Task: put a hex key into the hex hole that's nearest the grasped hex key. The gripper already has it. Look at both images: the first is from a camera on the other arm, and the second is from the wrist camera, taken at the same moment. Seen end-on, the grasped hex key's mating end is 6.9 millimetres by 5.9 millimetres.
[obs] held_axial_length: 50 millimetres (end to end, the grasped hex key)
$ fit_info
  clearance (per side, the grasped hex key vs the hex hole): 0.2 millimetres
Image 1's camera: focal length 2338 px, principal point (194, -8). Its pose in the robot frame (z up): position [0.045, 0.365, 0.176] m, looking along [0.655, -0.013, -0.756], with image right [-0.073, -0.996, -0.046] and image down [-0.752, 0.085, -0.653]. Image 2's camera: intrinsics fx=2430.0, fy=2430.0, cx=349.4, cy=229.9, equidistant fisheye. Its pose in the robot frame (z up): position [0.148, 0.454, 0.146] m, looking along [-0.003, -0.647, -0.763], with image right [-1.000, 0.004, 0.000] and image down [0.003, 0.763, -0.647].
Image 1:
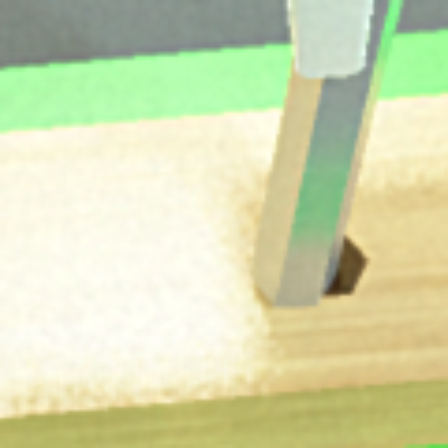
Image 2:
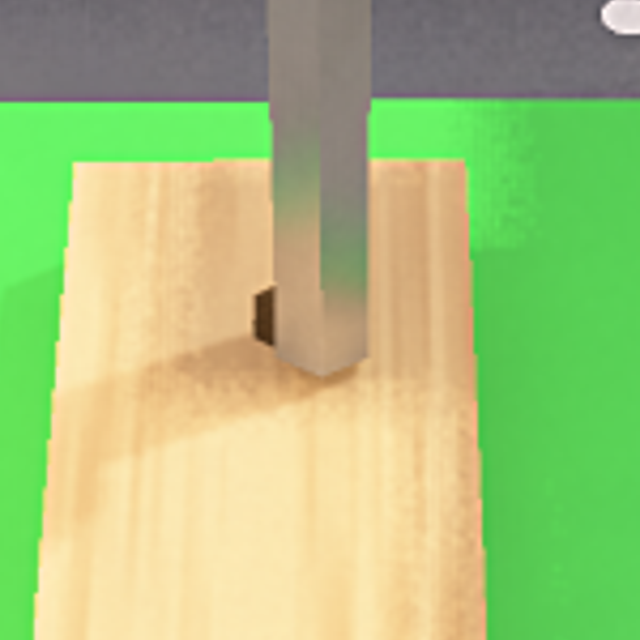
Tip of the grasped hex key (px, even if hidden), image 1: (291, 278)
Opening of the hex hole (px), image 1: (324, 264)
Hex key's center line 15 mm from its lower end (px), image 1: (316, 164)
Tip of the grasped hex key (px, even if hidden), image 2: (322, 344)
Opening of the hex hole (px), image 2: (300, 316)
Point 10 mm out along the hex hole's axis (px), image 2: (297, 218)
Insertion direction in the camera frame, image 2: [0.00, 0.65, 0.76]
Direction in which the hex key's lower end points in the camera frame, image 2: [0.00, 0.75, 0.66]
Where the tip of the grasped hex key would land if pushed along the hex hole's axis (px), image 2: (322, 349)
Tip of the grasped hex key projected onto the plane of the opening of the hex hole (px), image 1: (291, 282)

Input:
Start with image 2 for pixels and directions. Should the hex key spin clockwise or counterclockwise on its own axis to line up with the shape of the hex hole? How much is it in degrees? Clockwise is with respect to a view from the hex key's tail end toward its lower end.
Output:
0.2 degrees counterclockwise

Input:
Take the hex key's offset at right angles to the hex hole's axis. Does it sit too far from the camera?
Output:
No.

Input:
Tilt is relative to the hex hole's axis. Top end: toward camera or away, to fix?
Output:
toward

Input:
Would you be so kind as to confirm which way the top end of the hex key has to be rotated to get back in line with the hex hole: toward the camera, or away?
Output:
Toward

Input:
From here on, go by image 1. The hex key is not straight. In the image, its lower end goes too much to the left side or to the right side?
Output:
left

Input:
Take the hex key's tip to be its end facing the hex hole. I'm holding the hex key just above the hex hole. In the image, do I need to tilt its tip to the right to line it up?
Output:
Yes
